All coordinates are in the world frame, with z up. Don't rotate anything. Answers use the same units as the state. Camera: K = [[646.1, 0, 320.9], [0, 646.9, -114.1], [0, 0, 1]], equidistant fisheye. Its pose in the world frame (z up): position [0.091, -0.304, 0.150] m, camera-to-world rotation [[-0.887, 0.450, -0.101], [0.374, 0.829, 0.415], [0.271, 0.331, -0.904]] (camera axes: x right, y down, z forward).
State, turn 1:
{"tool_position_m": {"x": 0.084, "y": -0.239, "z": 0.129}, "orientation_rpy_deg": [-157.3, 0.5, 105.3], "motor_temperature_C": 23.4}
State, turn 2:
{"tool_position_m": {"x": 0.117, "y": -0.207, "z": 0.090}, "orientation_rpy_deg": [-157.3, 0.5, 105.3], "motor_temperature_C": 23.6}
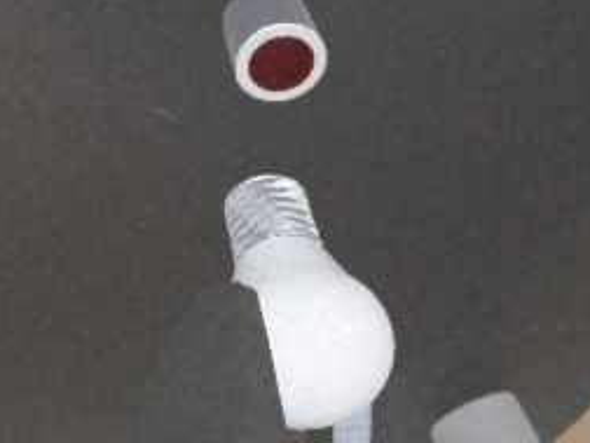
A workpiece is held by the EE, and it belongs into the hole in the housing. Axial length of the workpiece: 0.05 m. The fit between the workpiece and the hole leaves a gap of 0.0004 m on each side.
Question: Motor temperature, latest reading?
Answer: 23.6 C
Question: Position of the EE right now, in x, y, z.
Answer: {"x": 0.117, "y": -0.207, "z": 0.090}
